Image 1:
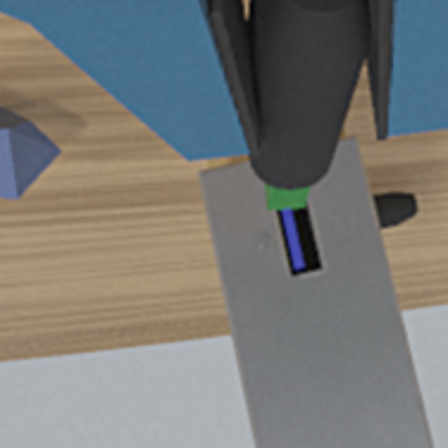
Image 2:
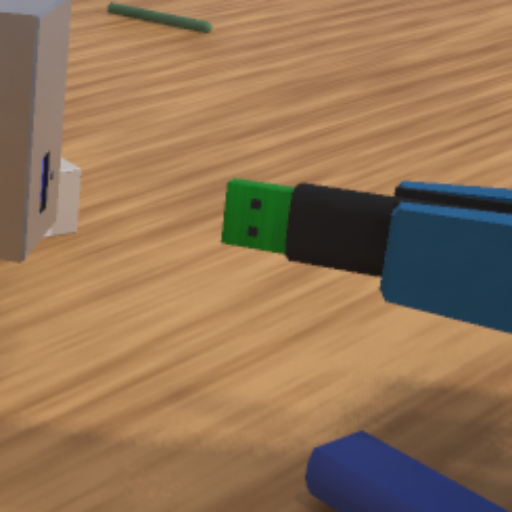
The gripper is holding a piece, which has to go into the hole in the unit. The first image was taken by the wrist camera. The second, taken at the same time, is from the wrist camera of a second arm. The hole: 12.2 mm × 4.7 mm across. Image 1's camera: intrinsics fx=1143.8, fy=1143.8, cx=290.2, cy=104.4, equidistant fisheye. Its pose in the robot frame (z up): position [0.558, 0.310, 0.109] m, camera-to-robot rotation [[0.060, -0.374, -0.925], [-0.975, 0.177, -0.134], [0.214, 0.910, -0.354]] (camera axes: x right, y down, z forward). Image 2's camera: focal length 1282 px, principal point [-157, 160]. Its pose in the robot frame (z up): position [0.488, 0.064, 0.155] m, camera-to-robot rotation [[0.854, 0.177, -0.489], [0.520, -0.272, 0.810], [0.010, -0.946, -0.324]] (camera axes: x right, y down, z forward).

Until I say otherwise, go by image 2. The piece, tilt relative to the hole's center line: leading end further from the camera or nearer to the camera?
Further
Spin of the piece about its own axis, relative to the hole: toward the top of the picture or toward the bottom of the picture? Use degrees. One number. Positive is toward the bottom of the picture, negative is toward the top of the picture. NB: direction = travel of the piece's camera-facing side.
-6.0
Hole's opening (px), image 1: [297, 233]
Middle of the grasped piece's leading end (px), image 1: [280, 159]
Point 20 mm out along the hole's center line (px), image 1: [289, 195]
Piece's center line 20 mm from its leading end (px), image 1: [291, 98]
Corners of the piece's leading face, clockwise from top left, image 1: [256, 112], [294, 109], [306, 207], [266, 211]
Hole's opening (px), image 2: [44, 182]
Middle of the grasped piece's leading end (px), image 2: [226, 210]
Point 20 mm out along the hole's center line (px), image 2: [145, 198]
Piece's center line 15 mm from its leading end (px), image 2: [309, 224]
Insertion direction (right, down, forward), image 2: [-0.91, -0.14, 0.38]
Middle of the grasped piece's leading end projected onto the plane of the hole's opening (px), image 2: [44, 182]
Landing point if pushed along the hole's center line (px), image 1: [298, 233]
